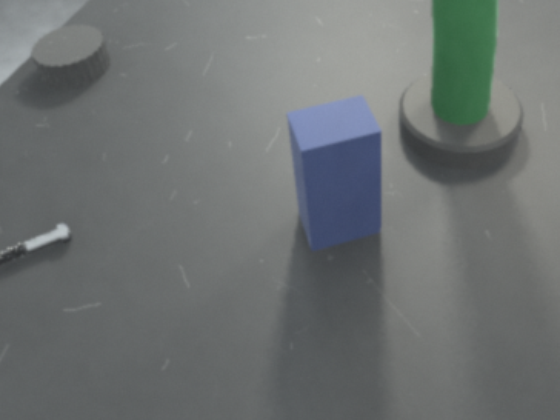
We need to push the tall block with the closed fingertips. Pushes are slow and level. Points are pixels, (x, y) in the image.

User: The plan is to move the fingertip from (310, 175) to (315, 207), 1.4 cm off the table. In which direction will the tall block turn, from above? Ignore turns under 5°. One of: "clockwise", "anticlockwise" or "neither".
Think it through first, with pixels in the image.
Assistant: In the image, it goes mostly down.
The center of mass is at (336, 175). Projected to the push's height, it's at (338, 208).
The push's line passes left of the center of mass.
Pushing down, left of the center of mass, turns it counterclockwise.
Answer: anticlockwise
